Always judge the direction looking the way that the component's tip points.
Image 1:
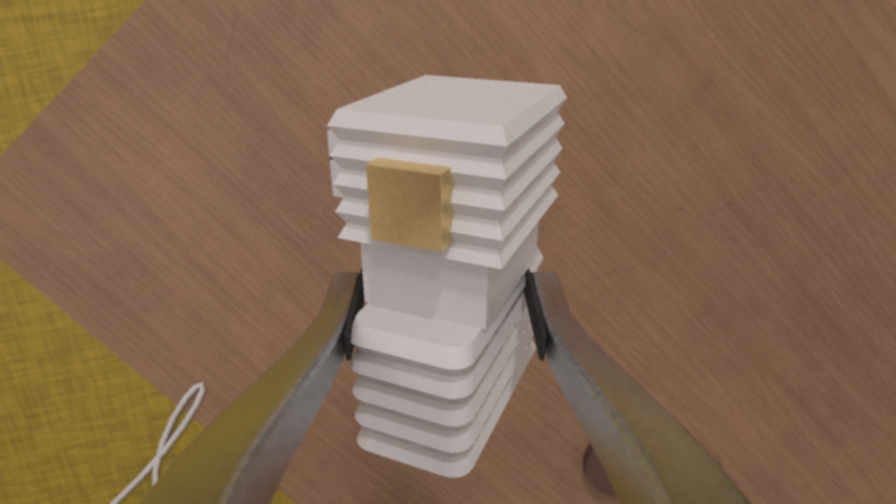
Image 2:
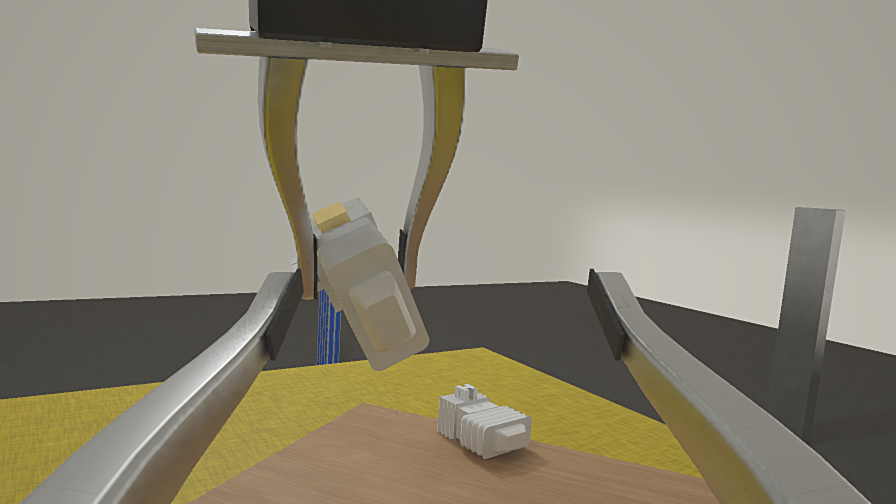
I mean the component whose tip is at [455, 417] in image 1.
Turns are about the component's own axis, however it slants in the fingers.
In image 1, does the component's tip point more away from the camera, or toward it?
away
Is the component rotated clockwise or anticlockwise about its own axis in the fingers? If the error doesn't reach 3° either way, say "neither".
clockwise
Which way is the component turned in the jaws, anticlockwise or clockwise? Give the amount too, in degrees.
23.6° clockwise
